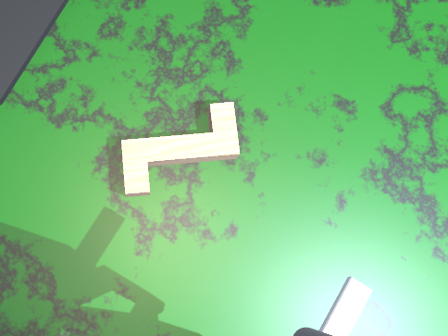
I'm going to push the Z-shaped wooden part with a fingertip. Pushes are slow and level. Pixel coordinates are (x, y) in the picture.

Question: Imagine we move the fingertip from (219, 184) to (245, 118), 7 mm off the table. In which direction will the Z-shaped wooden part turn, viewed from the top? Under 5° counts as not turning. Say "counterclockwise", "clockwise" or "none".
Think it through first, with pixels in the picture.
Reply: In the picture, it goes mostly up.
The center of mass is at (179, 149).
The push's line passes right of the center of mass.
Pushing up, right of the center of mass, turns it counterclockwise.
Answer: counterclockwise
